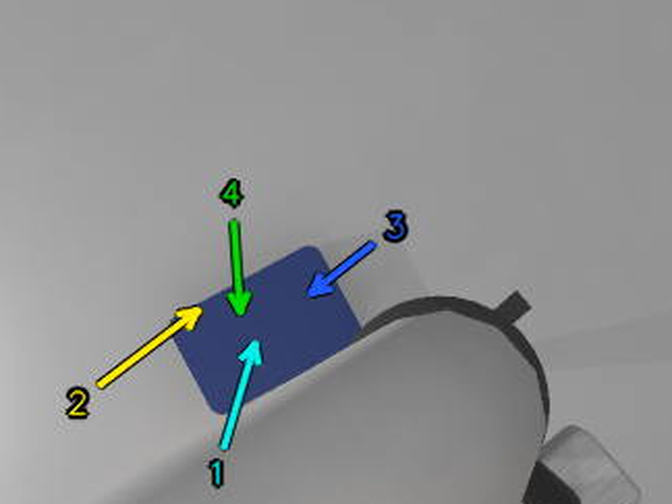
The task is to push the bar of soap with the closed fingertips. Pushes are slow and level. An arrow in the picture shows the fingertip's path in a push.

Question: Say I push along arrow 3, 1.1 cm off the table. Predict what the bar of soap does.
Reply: It slides along with almost no turn.
